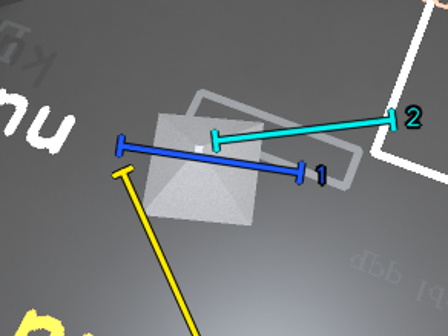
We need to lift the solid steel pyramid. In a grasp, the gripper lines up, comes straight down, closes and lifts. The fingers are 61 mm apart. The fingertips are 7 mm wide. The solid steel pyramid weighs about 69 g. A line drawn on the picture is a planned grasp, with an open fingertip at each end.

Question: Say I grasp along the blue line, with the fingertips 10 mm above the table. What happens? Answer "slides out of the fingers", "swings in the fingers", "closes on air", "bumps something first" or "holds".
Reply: slides out of the fingers
